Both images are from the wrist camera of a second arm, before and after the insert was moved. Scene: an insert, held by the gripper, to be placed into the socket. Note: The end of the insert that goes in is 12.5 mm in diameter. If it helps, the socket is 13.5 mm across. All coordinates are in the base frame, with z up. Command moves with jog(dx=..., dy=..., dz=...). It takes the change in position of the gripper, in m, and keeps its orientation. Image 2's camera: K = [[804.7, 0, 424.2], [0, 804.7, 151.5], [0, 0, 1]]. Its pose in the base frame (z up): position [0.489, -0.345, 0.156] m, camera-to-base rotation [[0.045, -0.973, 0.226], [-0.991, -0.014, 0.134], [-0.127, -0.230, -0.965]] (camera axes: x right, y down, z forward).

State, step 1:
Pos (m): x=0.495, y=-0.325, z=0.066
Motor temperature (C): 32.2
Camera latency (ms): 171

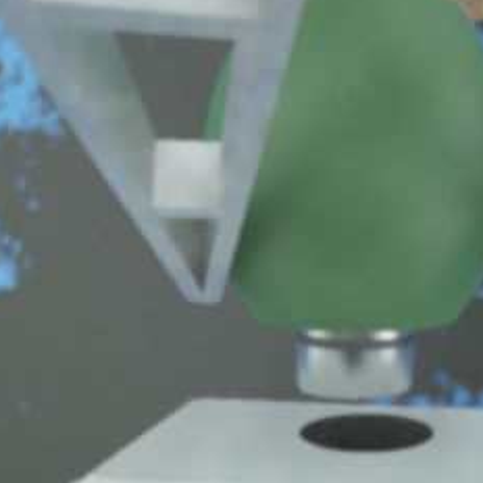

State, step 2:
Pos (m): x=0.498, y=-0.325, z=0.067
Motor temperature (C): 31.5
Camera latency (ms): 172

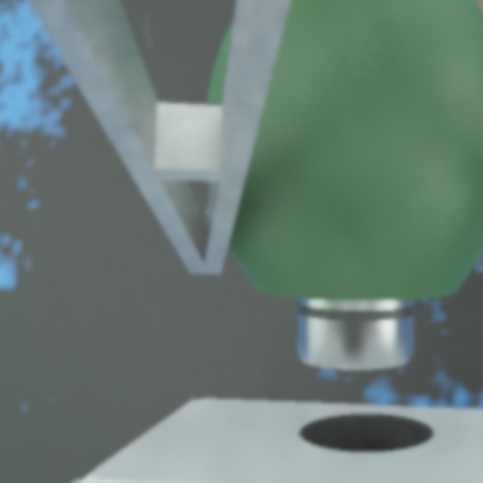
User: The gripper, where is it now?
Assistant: x=0.498, y=-0.325, z=0.067
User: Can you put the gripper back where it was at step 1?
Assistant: jog(dx=-0.003, dy=0.000, dz=-0.001)
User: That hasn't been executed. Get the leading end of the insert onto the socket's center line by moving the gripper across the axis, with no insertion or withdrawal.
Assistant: jog(dx=0.000, dy=-0.002, dz=0.001)
